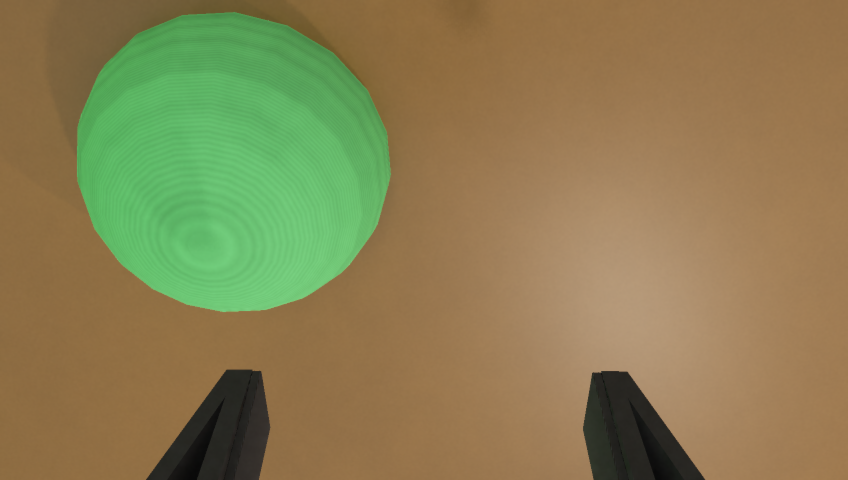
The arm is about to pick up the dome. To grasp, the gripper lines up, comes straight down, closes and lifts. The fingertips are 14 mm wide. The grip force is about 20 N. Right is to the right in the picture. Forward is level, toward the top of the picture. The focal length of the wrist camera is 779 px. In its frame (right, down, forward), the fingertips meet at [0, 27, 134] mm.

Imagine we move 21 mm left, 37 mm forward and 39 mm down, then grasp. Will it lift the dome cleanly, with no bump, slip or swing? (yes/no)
no

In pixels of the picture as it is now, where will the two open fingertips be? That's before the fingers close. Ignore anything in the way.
[167, 103] and [462, 104]
